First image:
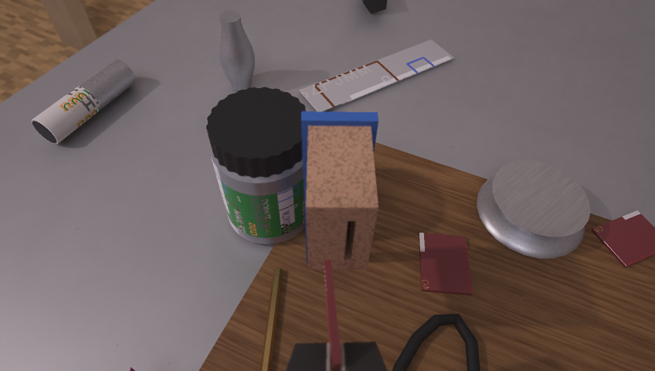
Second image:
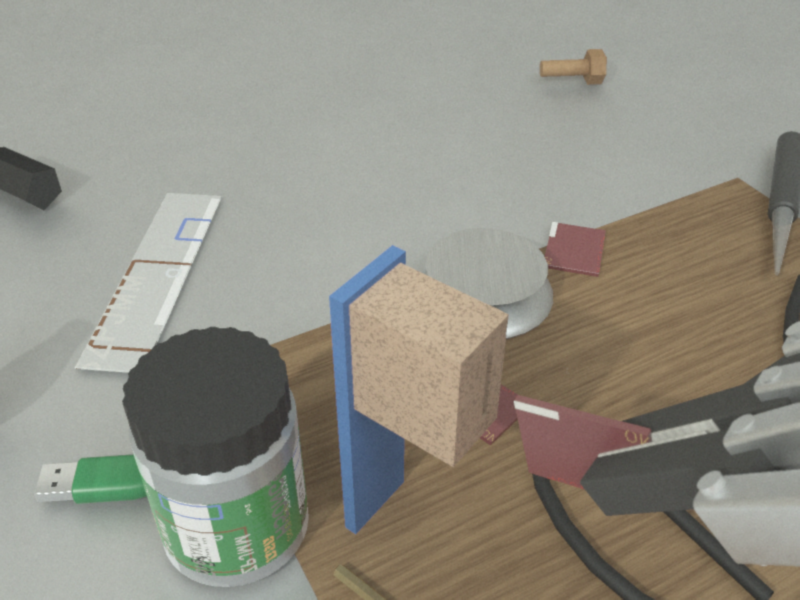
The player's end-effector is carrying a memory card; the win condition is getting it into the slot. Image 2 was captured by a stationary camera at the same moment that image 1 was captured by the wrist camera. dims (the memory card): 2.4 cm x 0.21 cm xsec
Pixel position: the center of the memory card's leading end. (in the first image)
(328, 287)
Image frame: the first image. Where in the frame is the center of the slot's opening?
(349, 241)
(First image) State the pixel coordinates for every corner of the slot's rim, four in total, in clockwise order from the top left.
(347, 220), (355, 220), (350, 260), (343, 260)
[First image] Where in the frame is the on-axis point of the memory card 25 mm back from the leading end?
(335, 364)
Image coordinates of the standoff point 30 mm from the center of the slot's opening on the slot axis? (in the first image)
(353, 336)
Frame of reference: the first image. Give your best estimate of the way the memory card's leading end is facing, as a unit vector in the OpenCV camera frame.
[-0.08, -0.60, 0.79]
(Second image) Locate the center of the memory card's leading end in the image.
(523, 434)
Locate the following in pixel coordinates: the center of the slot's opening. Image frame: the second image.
(487, 386)
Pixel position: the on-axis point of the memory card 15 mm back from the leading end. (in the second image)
(581, 451)
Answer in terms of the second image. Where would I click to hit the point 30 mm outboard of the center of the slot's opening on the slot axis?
(595, 443)
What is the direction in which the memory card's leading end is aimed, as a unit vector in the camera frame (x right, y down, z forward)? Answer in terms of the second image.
[-0.81, -0.16, 0.56]
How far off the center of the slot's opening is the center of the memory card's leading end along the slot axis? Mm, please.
15 mm
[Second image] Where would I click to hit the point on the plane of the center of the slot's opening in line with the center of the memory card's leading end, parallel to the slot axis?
(472, 406)
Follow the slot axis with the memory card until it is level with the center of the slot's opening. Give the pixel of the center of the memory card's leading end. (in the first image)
(328, 244)
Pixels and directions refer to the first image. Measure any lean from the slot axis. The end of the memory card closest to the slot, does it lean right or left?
It leans left.
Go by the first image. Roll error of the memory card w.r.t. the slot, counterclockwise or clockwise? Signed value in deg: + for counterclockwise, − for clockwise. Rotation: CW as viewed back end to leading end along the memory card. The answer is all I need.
2.3
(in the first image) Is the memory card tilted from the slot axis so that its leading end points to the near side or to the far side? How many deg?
far side, 14.6°
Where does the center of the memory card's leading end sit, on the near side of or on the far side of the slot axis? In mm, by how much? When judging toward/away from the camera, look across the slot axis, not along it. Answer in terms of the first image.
far side, 1 mm
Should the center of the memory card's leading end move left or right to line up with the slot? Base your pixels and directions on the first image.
right
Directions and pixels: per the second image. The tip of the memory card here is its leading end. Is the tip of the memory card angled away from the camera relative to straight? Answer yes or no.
yes
